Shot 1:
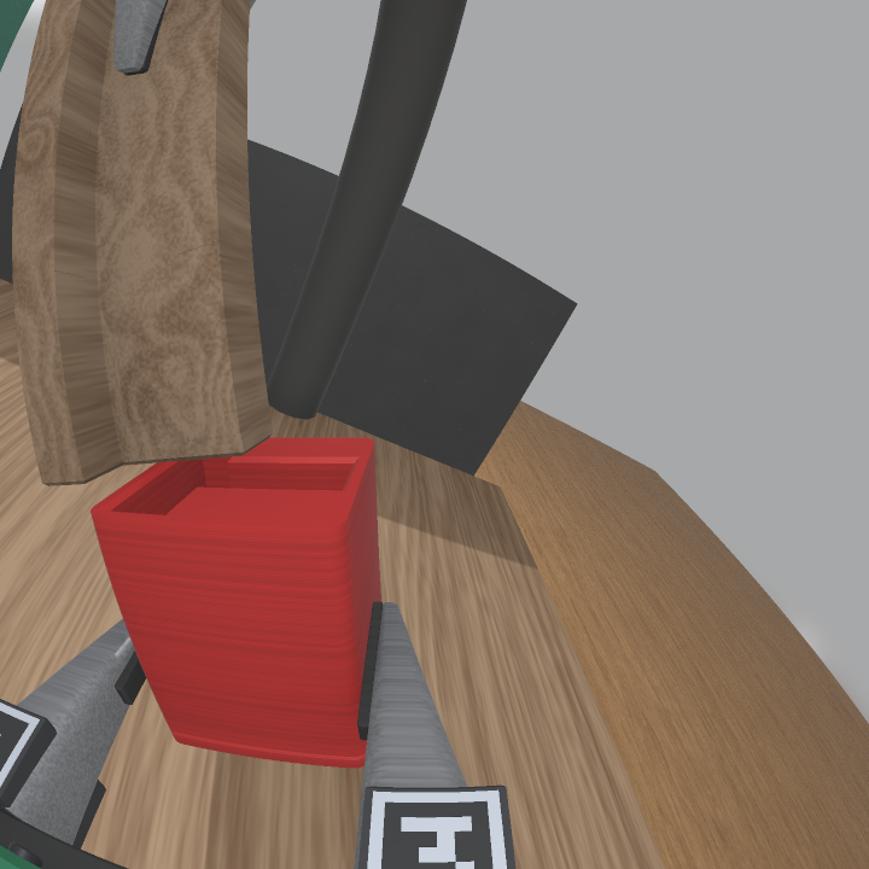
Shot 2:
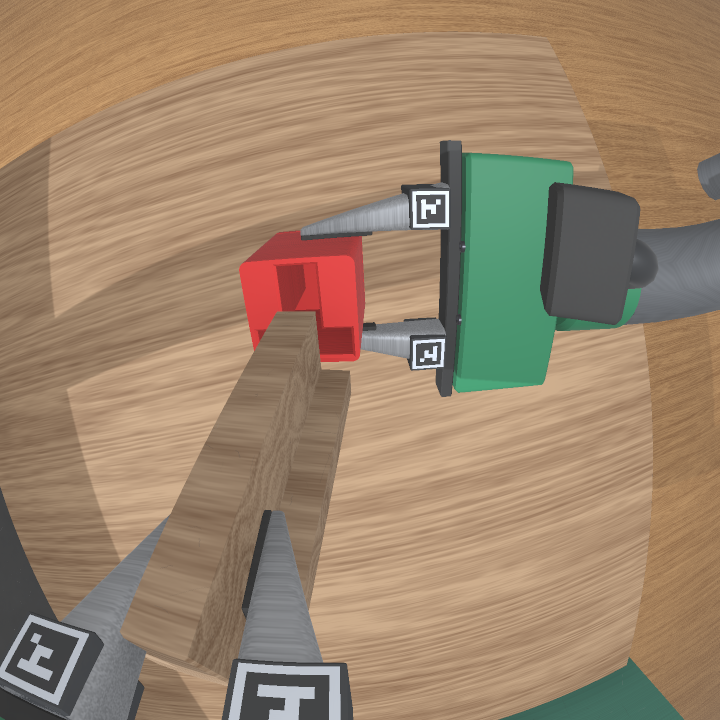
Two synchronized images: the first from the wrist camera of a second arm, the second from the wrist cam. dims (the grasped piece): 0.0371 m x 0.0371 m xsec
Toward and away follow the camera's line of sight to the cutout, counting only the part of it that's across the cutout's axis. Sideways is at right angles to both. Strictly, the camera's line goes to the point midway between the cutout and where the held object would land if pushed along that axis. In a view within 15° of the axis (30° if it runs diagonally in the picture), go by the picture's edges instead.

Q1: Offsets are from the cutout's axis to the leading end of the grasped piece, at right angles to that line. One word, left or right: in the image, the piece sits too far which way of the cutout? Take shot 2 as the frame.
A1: right

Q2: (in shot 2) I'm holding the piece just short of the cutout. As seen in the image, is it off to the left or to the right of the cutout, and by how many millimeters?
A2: To the right, 6 mm

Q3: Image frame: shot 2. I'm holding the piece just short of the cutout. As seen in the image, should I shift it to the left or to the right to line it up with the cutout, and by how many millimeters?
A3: To the left, 6 mm

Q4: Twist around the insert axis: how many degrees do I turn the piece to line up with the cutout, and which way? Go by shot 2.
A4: 2°, counterclockwise

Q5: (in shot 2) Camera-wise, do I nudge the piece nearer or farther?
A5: nearer

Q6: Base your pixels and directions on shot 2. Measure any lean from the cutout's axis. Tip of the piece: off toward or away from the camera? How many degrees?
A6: Toward, 6°

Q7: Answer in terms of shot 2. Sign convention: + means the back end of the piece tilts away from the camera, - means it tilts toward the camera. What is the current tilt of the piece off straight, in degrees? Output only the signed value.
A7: +6
